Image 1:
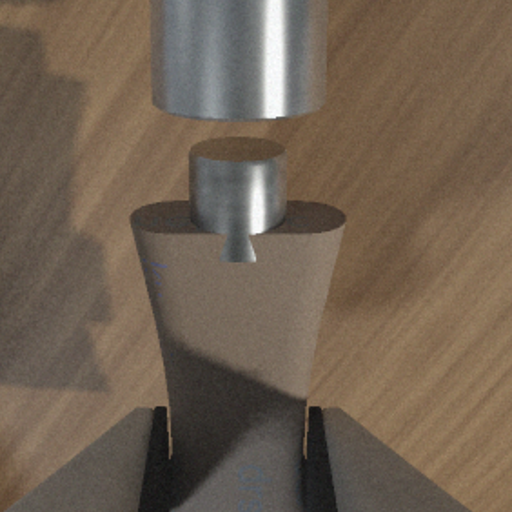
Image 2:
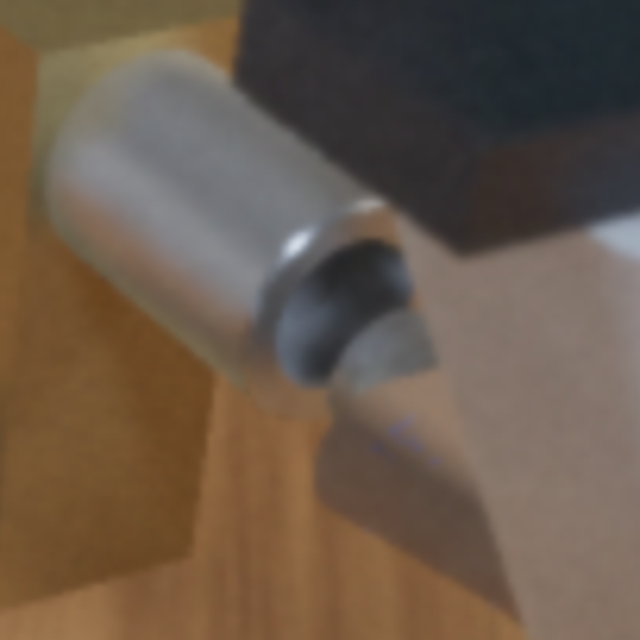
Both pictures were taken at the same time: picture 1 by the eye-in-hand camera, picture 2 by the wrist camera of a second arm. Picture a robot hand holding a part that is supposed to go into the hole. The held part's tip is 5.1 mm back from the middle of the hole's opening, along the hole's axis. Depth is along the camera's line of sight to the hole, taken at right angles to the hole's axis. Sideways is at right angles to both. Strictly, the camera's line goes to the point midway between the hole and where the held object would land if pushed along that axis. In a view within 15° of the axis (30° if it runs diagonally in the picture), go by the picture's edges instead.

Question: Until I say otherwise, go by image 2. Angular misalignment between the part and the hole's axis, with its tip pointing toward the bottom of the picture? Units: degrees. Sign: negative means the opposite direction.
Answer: 0
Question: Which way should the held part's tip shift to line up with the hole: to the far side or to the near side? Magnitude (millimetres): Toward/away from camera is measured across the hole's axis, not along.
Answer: Near side, 1 mm
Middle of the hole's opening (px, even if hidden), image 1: (238, 103)
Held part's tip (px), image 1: (237, 148)
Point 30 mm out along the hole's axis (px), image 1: (238, 365)
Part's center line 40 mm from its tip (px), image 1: (237, 456)
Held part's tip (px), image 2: (385, 373)
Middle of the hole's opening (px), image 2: (346, 315)
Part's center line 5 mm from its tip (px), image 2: (429, 408)
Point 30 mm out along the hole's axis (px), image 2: (629, 534)
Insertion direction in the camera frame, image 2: [-0.50, -0.57, 0.65]
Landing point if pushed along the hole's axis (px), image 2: (341, 338)
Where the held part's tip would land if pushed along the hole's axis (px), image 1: (237, 99)
